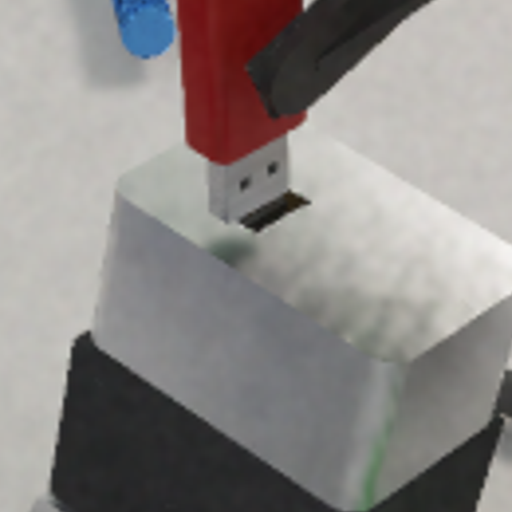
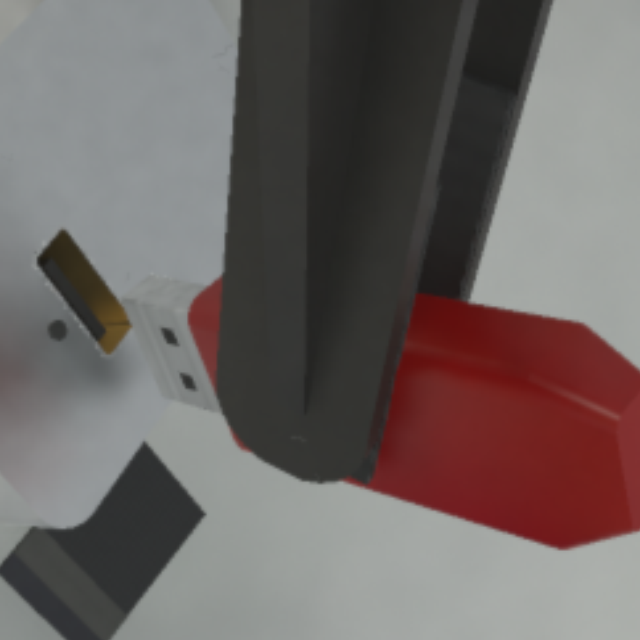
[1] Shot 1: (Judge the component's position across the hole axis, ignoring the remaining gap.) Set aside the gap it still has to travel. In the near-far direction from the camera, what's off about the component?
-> It's too near the camera.
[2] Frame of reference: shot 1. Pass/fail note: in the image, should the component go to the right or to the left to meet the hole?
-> To the right
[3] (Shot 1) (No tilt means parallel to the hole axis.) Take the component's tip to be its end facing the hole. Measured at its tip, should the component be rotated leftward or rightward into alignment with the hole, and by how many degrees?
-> Leftward, 12°
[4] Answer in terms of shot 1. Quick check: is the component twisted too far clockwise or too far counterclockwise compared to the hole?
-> clockwise
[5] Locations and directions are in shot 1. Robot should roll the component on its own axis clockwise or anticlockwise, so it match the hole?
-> anticlockwise
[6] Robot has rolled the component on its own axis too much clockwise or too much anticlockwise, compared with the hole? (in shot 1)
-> clockwise
